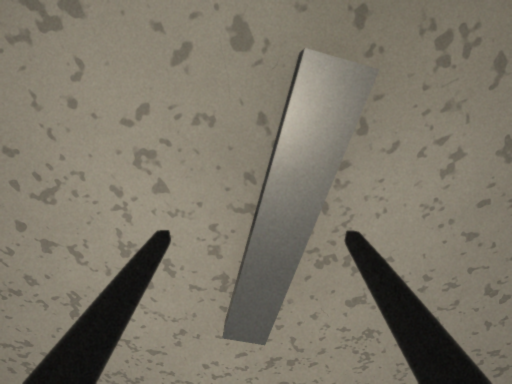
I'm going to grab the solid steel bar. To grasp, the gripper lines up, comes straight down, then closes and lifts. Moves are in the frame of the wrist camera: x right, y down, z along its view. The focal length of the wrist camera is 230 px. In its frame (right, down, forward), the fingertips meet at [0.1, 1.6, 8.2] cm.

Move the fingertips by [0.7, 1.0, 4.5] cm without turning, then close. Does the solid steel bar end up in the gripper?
Yes.
